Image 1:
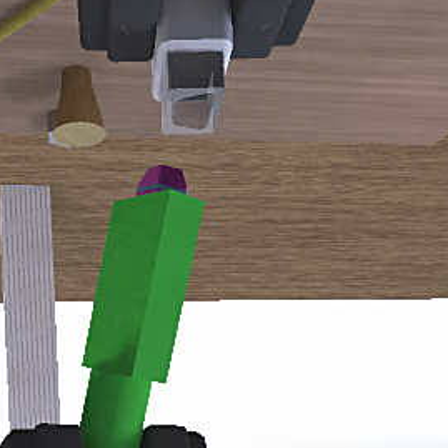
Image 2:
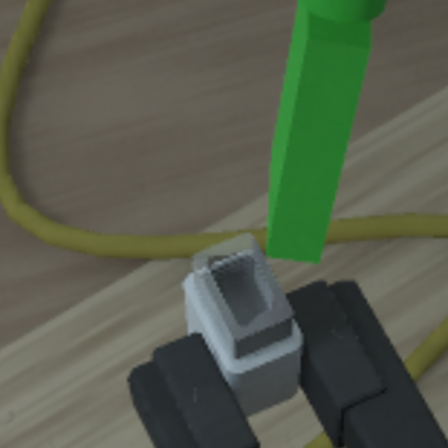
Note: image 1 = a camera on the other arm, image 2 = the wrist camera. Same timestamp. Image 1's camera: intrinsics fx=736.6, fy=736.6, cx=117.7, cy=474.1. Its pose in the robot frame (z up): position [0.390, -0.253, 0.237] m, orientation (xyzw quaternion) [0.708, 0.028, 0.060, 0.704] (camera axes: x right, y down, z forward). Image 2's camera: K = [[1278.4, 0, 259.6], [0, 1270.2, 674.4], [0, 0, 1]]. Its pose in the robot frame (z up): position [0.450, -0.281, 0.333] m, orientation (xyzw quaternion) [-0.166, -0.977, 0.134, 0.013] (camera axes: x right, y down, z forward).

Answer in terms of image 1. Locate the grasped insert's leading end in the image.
(163, 169)
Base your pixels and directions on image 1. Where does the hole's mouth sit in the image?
(192, 112)
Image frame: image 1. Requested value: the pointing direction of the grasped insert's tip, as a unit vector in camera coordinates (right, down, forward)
[0.20, -0.97, -0.13]
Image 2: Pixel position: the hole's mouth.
(242, 285)
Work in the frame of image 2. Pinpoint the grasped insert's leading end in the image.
(288, 239)
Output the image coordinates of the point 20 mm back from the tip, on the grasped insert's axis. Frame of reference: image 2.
(314, 110)
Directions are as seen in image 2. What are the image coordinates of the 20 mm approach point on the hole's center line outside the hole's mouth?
(242, 201)
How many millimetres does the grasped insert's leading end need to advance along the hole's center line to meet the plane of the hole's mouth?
11 mm
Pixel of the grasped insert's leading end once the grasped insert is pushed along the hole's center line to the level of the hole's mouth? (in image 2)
(285, 283)
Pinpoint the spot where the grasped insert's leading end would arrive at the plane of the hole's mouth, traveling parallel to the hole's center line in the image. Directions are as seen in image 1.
(160, 105)
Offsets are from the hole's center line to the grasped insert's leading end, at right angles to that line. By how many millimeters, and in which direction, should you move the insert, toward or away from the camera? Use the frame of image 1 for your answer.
3 mm away from the camera
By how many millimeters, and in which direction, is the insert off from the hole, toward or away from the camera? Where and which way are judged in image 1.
3 mm toward the camera
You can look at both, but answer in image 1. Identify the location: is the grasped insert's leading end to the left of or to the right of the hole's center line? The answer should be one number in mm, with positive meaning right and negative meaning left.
-5
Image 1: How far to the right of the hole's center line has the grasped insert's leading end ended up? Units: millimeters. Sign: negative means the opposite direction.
-5
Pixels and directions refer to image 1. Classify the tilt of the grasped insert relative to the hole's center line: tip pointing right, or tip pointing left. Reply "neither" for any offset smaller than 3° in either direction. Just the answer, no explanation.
right
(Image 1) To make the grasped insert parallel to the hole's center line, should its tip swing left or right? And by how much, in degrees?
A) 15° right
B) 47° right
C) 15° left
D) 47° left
C
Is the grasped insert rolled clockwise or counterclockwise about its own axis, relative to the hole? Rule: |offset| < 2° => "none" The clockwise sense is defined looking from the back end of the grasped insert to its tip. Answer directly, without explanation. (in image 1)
clockwise
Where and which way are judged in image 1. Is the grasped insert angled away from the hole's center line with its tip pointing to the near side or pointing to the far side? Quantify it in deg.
9° to the near side
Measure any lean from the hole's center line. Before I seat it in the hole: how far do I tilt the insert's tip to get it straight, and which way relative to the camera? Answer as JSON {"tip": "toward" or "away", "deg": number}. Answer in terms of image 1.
{"tip": "away", "deg": 9}
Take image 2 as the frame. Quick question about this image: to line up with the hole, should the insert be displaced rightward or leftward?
It should be displaced leftward.
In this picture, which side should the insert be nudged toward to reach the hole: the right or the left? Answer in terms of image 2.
It should be nudged toward the left.
